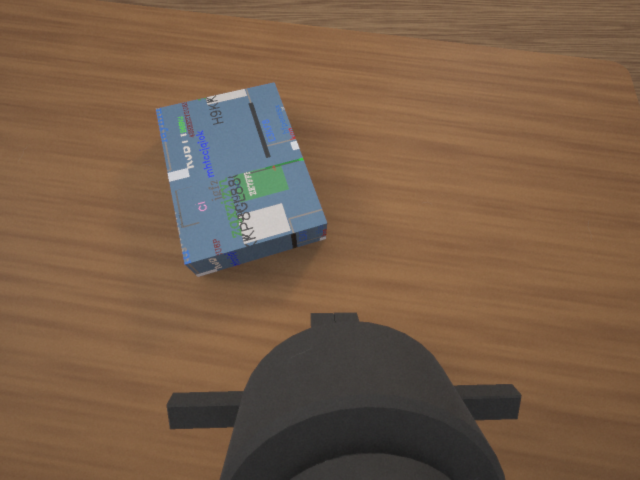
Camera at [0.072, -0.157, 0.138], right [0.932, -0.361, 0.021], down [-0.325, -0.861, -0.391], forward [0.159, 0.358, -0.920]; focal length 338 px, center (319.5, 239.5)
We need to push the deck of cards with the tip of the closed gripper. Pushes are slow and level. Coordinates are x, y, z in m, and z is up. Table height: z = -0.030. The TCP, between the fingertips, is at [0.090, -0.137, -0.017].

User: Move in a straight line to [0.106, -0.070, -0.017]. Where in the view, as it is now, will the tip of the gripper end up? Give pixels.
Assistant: [315, 191]

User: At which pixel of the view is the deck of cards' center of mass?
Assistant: [239, 172]

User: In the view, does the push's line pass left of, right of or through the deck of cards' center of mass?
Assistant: Right of it

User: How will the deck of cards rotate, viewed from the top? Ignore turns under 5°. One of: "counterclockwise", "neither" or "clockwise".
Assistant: counterclockwise
